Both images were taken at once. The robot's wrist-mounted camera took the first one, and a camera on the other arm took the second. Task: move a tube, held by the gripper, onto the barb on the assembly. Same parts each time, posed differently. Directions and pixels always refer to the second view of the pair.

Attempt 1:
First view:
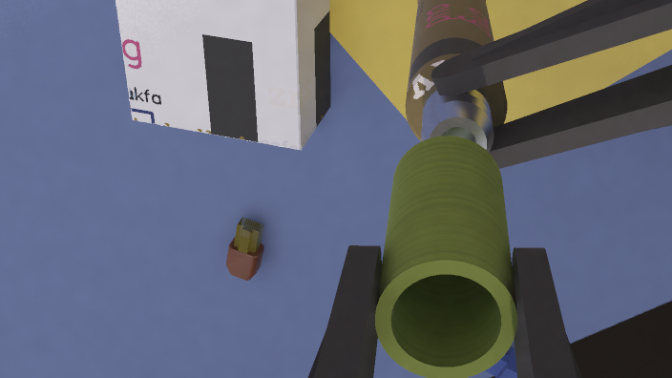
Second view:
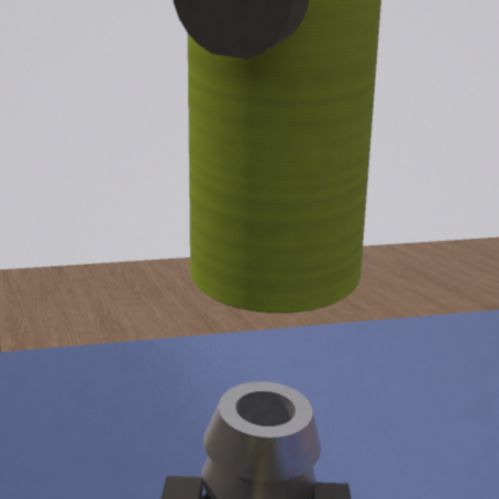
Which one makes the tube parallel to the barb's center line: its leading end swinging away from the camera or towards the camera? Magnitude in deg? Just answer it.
2° away
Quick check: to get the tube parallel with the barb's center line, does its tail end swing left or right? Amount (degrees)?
3° right
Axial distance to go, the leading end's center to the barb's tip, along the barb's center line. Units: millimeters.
15 mm

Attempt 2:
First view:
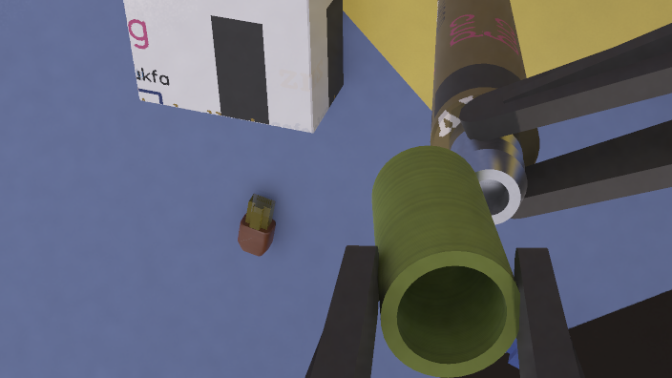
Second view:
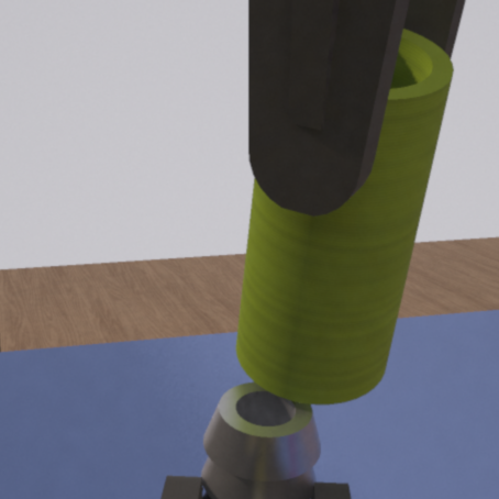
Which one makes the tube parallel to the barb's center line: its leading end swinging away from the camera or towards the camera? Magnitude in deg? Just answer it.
8° towards
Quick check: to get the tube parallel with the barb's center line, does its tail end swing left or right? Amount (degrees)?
2° left
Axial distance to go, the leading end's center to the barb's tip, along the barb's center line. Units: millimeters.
2 mm

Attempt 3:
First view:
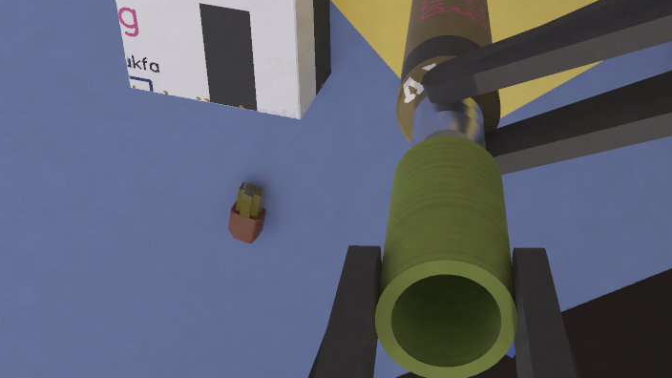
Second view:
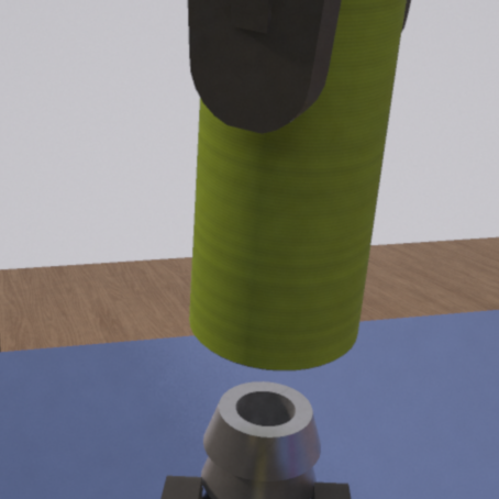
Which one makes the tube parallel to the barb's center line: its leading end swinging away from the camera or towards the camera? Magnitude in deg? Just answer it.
0°
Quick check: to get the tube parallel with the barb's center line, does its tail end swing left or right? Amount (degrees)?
0°
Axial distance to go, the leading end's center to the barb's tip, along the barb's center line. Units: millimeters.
10 mm

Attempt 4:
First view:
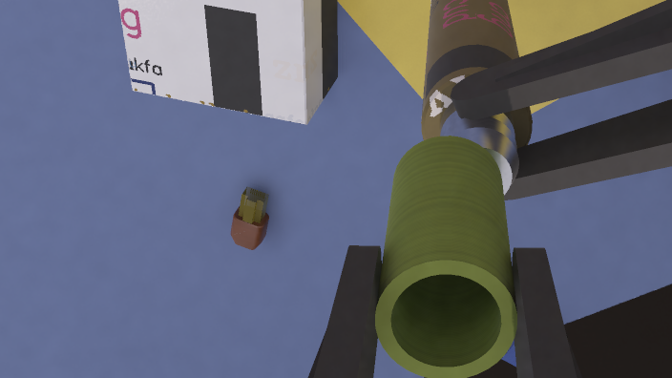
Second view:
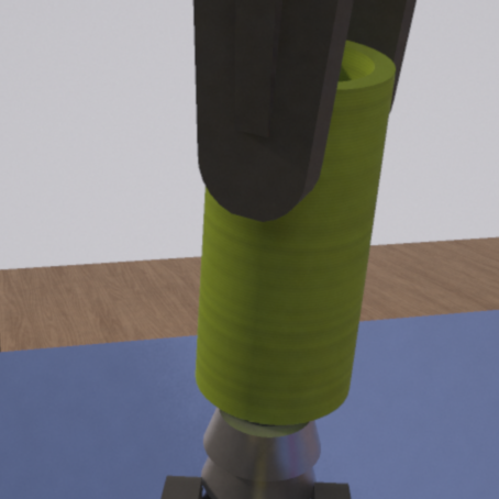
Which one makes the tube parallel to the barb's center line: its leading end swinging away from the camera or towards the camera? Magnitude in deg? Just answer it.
0°
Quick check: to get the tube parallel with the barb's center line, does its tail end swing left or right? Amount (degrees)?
0°
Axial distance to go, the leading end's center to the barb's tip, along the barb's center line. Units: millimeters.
0 mm

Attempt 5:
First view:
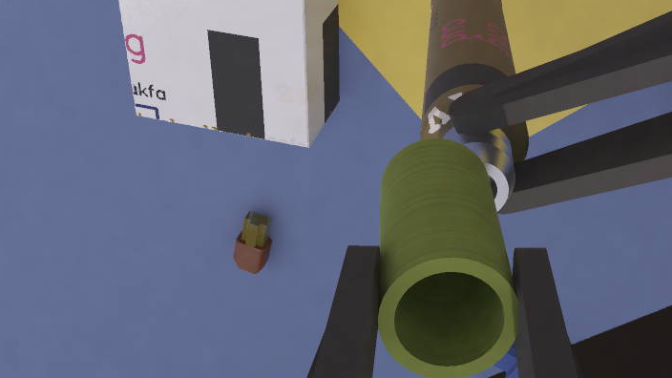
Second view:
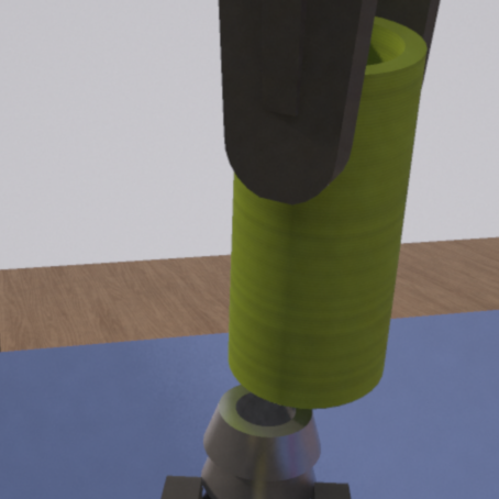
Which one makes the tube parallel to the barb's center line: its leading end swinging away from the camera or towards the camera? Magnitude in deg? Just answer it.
3° towards
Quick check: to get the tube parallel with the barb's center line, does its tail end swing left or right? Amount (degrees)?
2° right
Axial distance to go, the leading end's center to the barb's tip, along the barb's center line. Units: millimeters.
3 mm

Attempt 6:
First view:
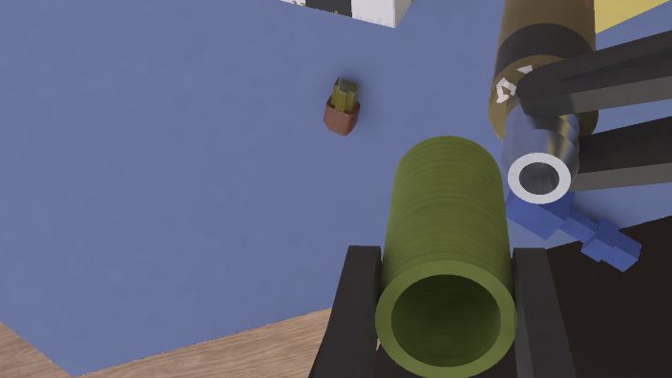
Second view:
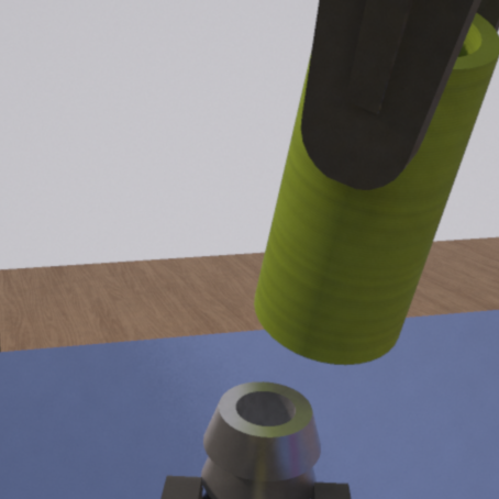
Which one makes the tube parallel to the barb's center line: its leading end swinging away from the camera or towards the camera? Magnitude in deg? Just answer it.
9° towards
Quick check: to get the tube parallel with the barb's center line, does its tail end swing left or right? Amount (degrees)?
7° left
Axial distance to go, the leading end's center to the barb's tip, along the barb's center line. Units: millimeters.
5 mm
